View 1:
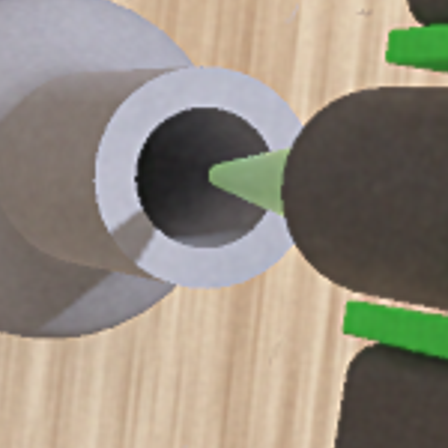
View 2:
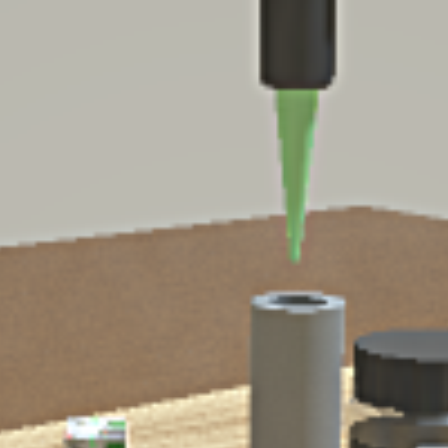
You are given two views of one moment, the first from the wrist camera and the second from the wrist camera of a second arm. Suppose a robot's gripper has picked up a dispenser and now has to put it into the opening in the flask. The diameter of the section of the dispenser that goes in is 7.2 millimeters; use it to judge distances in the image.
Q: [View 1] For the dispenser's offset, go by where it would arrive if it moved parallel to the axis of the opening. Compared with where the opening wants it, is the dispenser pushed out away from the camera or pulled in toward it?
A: Pulled in

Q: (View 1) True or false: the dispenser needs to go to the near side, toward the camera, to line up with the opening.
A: False

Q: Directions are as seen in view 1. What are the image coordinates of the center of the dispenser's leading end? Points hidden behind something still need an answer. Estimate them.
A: (218, 175)

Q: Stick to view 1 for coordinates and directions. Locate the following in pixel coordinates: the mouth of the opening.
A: (205, 177)

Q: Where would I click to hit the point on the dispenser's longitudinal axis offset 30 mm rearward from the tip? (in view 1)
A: (396, 193)

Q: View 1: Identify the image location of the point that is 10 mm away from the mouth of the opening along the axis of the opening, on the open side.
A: (254, 181)

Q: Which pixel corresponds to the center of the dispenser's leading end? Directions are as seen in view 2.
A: (294, 260)

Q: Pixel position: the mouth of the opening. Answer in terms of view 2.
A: (297, 301)

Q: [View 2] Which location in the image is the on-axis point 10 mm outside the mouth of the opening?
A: (299, 239)

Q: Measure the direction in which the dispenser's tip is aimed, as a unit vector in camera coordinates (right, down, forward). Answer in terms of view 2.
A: [-0.01, 0.94, 0.33]

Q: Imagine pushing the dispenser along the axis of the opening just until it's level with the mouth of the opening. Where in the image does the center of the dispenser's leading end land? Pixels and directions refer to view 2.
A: (293, 300)

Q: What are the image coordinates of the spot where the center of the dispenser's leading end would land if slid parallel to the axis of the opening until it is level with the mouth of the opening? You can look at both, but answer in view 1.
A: (188, 172)

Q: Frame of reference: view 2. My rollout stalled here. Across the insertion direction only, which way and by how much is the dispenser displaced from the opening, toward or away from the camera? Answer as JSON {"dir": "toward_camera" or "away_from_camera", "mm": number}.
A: {"dir": "away_from_camera", "mm": 1.0}

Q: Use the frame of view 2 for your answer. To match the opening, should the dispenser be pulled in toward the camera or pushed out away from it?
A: Pulled in
